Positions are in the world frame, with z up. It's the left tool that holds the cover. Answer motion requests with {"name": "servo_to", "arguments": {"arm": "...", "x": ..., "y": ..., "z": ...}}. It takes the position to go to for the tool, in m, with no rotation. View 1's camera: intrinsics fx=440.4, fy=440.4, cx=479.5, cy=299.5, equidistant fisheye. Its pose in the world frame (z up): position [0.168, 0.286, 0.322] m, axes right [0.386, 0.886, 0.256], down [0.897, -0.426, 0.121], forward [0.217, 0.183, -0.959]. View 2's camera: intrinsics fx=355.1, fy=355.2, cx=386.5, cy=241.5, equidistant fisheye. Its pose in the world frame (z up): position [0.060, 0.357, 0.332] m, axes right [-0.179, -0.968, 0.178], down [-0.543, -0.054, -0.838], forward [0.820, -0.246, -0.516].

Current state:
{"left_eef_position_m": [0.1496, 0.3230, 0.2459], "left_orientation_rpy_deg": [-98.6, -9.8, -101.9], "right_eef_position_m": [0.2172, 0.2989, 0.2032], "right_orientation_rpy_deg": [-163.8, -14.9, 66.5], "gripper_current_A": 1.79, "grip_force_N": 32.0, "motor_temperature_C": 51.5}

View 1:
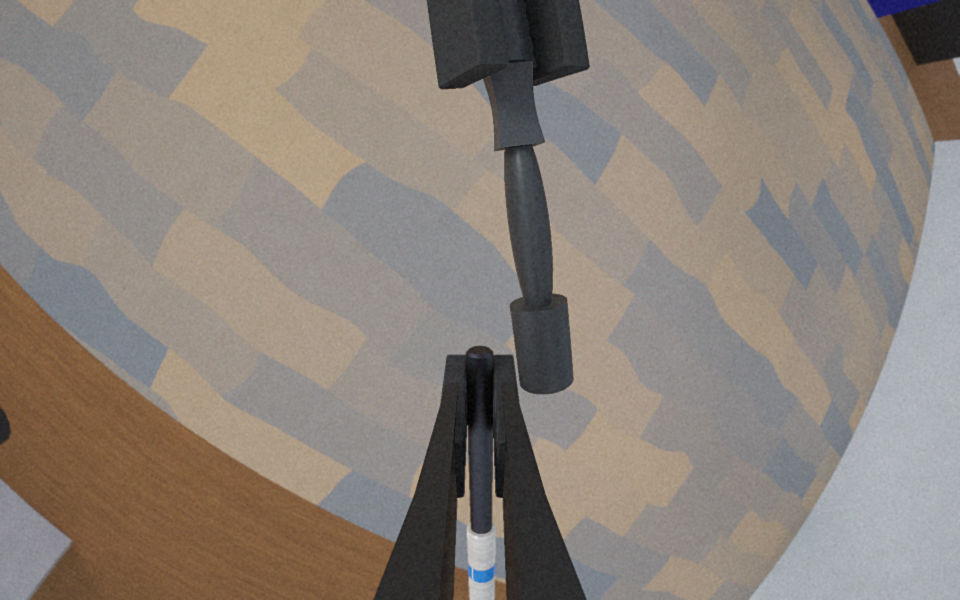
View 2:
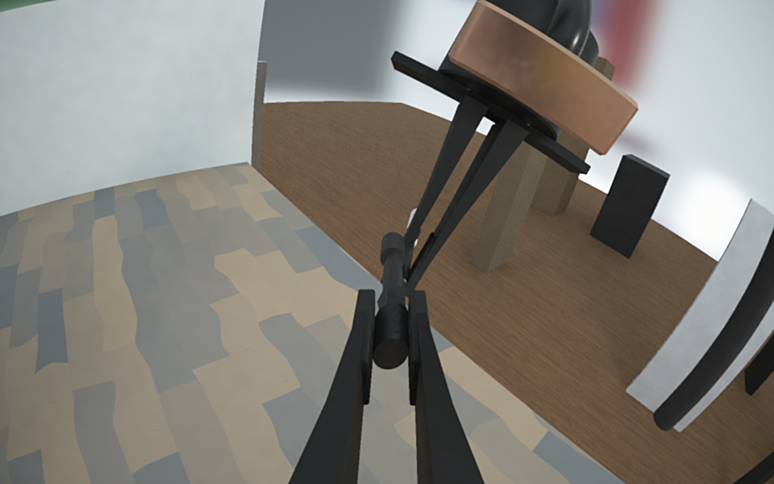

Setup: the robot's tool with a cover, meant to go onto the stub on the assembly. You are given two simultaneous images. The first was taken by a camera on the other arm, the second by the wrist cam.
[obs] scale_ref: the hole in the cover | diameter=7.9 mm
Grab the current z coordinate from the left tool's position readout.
0.2459 m
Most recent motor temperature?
51.5 C
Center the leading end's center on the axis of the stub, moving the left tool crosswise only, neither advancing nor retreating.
{"name": "servo_to", "arguments": {"arm": "left", "x": 0.1428, "y": 0.3158, "z": 0.2232}}
